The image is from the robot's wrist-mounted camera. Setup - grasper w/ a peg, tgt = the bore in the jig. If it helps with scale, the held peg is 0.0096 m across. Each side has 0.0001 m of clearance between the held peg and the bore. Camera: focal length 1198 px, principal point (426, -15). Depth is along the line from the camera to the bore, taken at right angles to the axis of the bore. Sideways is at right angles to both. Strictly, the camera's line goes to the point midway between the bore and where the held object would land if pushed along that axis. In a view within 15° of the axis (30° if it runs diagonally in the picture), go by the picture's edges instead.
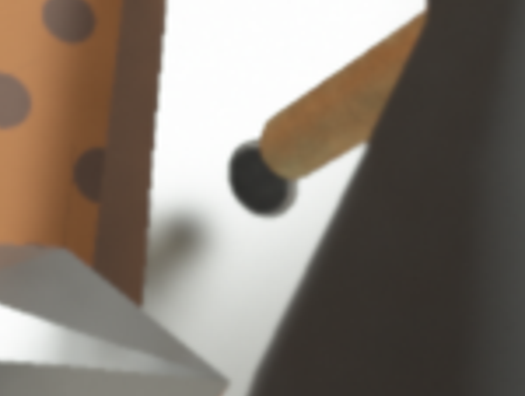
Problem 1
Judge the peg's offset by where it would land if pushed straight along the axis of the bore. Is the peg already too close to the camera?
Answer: Yes

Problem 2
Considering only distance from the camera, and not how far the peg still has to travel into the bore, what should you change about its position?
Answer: Move it farther from the camera
